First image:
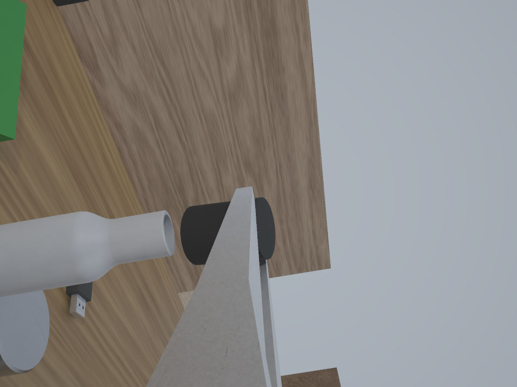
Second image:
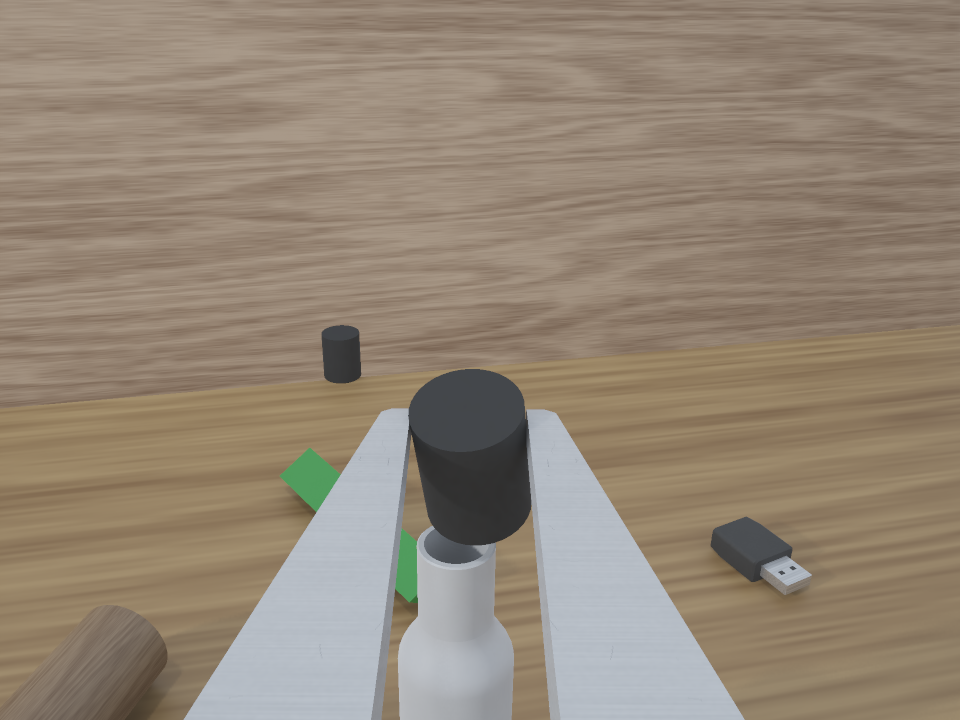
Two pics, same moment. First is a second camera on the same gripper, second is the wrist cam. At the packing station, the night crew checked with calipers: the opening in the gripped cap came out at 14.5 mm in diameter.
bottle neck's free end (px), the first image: [169, 232]
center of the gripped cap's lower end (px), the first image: [194, 235]
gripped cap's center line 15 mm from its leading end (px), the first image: [238, 230]
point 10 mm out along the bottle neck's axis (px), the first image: [201, 227]
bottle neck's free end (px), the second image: [456, 543]
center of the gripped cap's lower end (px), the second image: [479, 503]
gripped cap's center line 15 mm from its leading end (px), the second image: [471, 445]
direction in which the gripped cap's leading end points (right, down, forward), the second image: [0.09, 0.74, 0.66]
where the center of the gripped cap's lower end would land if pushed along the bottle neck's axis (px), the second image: [478, 534]
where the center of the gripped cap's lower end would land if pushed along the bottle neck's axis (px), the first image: [173, 238]
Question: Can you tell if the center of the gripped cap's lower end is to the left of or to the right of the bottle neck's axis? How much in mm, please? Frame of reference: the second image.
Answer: 4 mm right
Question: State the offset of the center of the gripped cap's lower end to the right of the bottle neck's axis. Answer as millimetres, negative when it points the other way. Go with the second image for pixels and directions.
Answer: +4
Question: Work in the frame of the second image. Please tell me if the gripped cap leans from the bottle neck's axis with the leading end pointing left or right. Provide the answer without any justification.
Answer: right
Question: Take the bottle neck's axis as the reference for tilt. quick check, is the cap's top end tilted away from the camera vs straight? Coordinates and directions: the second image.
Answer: no
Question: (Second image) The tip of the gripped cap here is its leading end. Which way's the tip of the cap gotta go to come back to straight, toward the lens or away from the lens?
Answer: Toward
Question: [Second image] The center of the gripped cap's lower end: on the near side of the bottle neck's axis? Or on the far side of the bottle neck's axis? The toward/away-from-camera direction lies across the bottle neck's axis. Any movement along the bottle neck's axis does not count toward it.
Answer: far side
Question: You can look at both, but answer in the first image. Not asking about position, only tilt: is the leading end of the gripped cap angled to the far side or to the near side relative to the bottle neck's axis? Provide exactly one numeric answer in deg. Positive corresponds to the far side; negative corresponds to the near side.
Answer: +17
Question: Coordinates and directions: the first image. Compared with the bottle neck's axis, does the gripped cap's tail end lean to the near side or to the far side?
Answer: near side
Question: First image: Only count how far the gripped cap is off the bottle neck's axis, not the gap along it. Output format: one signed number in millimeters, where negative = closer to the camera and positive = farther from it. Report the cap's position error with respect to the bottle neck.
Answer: 4
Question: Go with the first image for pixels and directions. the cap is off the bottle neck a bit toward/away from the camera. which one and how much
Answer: away, 4 mm
